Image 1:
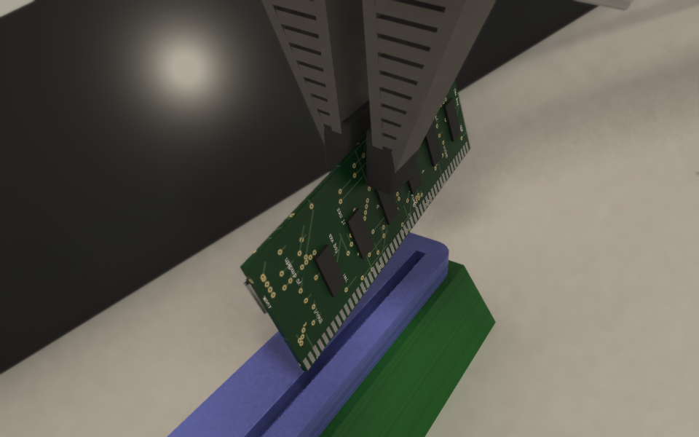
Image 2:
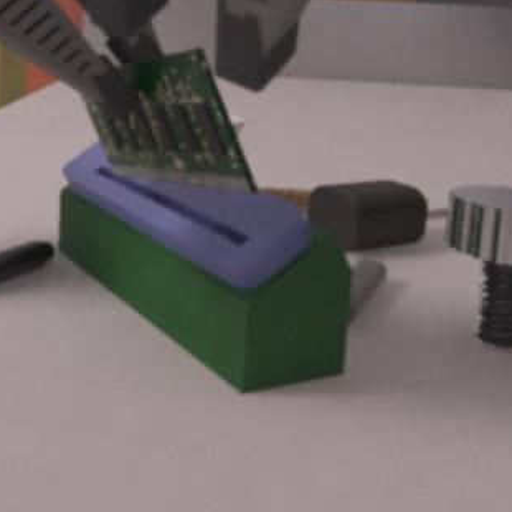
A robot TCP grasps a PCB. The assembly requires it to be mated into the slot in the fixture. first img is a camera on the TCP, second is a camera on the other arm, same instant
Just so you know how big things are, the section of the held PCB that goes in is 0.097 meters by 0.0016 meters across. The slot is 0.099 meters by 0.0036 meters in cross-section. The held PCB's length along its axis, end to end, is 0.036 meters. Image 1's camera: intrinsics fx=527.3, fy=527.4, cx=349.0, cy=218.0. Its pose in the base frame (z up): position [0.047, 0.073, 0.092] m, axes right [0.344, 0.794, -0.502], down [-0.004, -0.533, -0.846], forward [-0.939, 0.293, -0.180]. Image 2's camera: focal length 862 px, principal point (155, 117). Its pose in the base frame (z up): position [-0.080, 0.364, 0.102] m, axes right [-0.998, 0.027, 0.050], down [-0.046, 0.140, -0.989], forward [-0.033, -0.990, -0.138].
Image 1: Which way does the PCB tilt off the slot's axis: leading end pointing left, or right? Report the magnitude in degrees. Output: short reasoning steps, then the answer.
Leading end at (401, 240)
30 mm back along its center line: (371, 156)
If it were straight, that would be at (400, 148)
The difference has a component of 29.6 px left
At about 3.81 px/mm, that's 29.6 / 3.81 = 7.8 mm
Its rear end leans asin(7.8 / 30) = 15° that way, so its leading end points right
So: Right, 15 degrees
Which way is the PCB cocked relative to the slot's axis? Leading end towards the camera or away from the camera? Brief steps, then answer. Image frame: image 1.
If it were straight, the PCB would be seen about 54° from end-on
It's seen about 52° from end-on
Its rear end leans 54 - 52 = 2° towards the camera, so its leading end points away from the camera
So: Away
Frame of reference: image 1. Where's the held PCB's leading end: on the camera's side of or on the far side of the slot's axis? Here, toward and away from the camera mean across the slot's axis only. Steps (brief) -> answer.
Image 1: leading end at (401, 240), slot at (336, 343)
Image 2: leading end at (173, 181), slot at (160, 198)
Let g be the gap along the axis, d the offset away from image 1's camera, and s the offset to the right in image 1
s ≈ 19.9 mm
In image 1 it looks 27.1 mm out along the axis: 0.69 g + 0.72 d - 0.07 s = 27.1
In image 2 it looks 2.3 mm out along the axis: 0.89 g - 0.28 d - 0.35 s = 2.3
Solving: g = 17.6 mm, d = 22.7 mm
So: Far side
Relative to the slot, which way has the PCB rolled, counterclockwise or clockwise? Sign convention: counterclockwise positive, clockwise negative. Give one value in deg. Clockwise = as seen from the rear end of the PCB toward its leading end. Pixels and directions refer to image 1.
-1
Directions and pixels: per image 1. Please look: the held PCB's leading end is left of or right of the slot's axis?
Right
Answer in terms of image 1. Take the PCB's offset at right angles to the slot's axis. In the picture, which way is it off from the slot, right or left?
right
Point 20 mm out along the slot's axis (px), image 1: (330, 288)
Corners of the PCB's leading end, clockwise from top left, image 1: (463, 152), (467, 153), (313, 364), (308, 362)
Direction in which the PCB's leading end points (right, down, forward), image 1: [0.32, 0.77, 0.56]
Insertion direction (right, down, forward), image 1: [0.06, 0.84, 0.54]
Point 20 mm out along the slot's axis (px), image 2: (131, 148)
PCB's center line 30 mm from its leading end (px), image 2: (132, 83)
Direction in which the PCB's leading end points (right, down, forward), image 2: [0.37, 0.92, 0.13]
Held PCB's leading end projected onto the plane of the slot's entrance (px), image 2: (199, 229)
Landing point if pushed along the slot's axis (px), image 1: (401, 286)
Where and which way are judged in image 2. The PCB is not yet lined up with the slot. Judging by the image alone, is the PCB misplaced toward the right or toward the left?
Toward the right
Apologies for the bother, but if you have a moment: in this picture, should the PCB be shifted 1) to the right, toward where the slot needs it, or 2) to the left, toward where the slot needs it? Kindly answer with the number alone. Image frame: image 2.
2
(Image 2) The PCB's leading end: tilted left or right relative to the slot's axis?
Left
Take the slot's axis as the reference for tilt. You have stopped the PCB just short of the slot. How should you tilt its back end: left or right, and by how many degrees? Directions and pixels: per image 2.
Left, 7°
